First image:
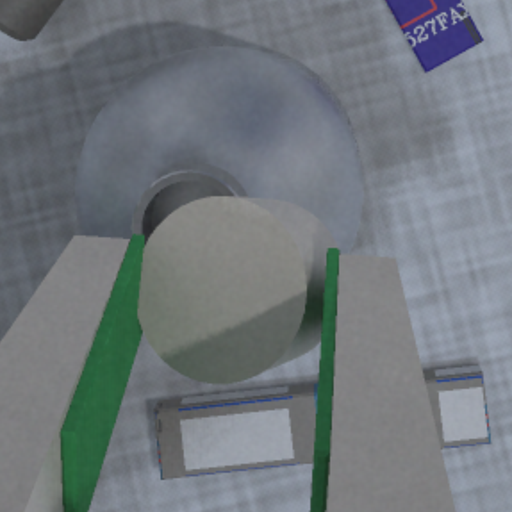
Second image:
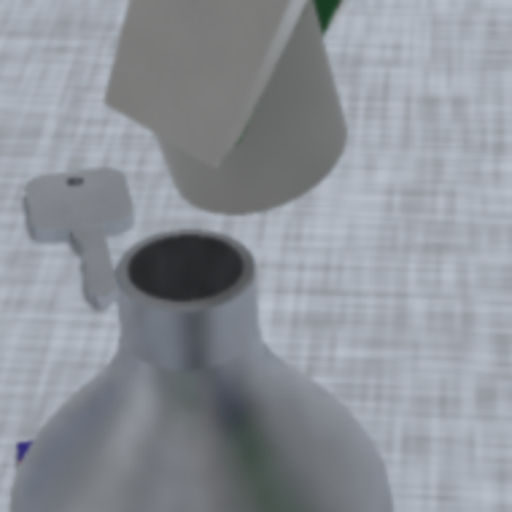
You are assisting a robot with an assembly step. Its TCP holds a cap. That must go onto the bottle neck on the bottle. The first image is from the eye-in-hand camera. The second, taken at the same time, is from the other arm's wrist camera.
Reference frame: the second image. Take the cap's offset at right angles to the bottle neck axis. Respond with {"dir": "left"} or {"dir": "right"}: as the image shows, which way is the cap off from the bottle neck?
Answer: {"dir": "right"}
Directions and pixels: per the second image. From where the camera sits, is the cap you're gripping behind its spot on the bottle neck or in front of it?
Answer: Behind
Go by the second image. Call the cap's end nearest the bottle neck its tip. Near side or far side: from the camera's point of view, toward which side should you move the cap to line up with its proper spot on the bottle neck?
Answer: Near side
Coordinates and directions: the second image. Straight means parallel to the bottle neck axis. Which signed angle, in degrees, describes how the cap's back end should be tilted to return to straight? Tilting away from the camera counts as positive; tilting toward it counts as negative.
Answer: +9°
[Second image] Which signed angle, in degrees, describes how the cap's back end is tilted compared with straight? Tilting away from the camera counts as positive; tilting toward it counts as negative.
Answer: -9°
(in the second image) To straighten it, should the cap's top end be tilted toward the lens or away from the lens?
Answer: Away from the lens, 9 degrees.
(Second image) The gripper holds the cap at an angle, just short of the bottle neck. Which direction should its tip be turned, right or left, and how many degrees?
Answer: Left, 14 degrees
